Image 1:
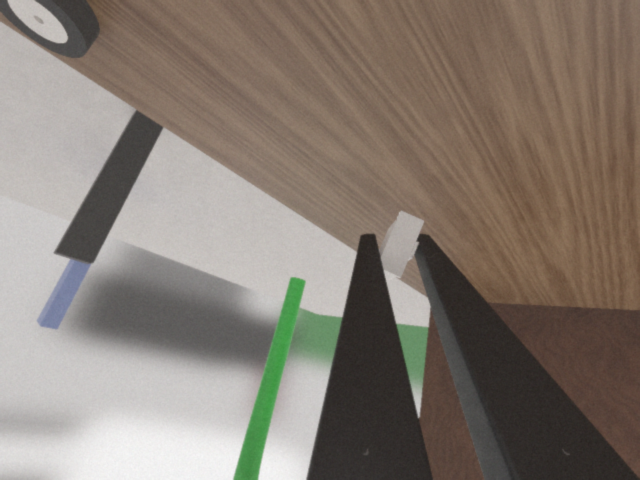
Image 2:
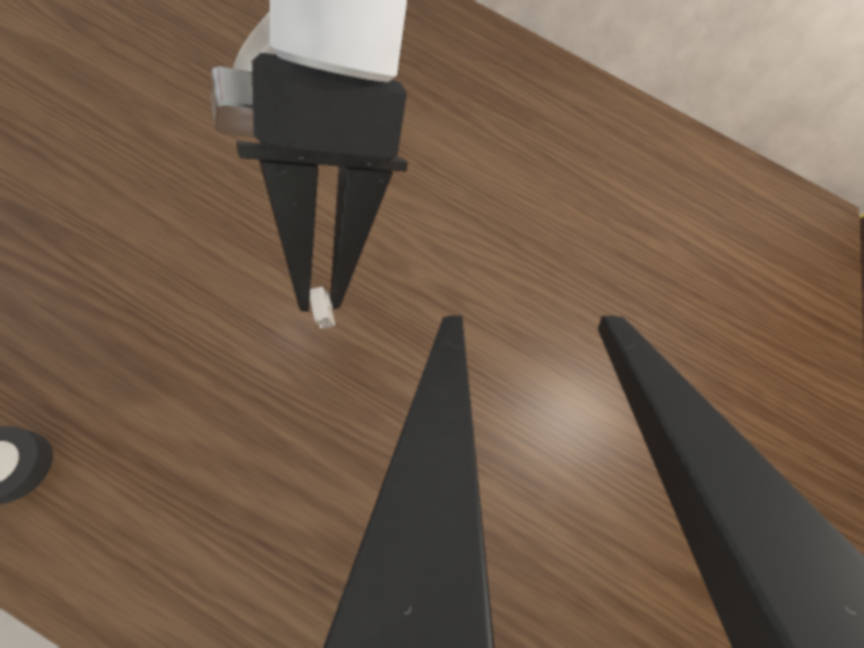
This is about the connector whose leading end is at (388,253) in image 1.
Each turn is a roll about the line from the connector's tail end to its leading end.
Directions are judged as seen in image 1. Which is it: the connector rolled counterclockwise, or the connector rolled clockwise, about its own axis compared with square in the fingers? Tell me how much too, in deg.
Clockwise, 25°
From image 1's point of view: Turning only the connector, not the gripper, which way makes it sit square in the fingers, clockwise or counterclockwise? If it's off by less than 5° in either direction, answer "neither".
Counterclockwise
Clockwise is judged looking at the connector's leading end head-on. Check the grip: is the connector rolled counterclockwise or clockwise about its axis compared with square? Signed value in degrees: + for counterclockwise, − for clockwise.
25
